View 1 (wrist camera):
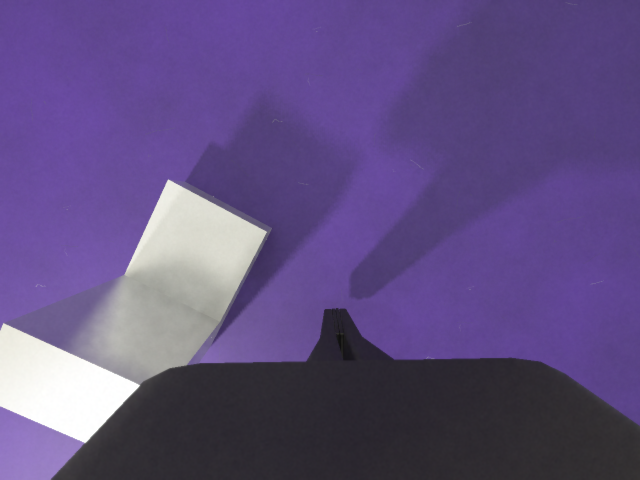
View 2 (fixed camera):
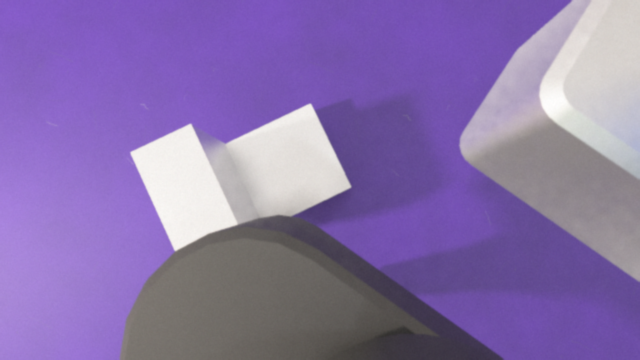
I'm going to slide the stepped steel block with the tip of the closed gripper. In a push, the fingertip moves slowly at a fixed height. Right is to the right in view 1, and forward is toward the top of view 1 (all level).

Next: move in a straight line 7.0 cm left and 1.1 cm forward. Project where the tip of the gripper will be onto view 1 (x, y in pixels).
[203, 302]

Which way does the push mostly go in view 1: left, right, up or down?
left

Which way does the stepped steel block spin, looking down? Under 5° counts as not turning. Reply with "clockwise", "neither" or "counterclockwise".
neither

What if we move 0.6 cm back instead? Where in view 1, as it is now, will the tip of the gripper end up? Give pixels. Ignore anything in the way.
[335, 331]

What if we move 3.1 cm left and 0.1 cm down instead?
[276, 320]
